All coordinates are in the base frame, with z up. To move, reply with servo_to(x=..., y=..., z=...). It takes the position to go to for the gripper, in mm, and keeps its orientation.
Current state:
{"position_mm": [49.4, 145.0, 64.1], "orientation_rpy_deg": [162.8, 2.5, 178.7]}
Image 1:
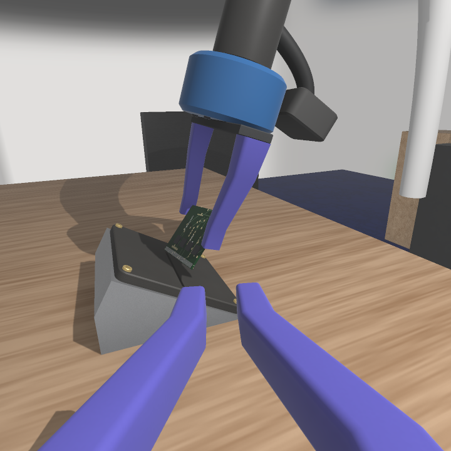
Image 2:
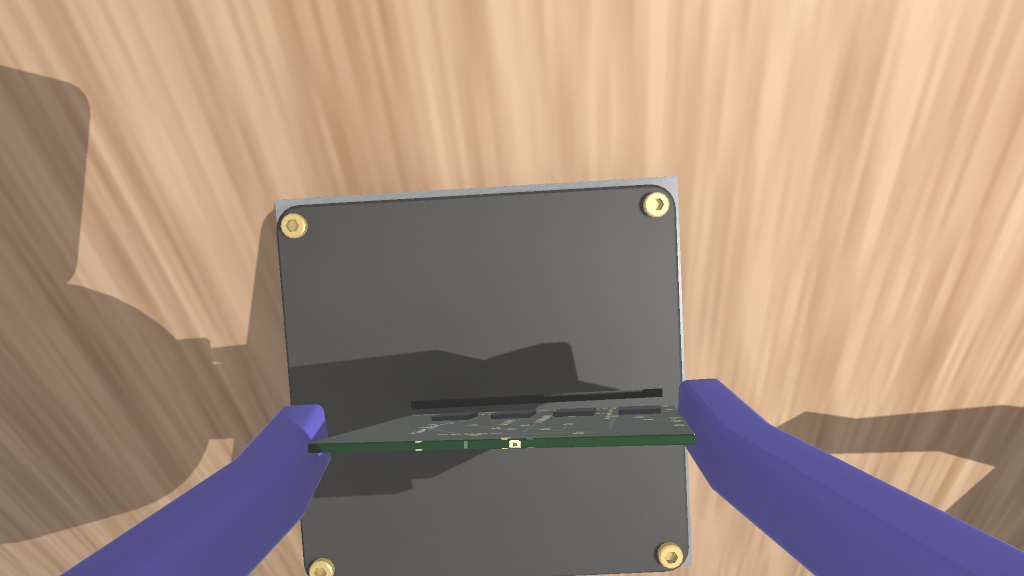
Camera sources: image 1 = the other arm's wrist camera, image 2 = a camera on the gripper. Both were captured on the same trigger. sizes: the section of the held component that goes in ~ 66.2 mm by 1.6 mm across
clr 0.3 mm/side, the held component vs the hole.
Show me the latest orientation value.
[162.8, 2.5, 178.7]
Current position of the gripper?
[49.4, 145.0, 64.1]
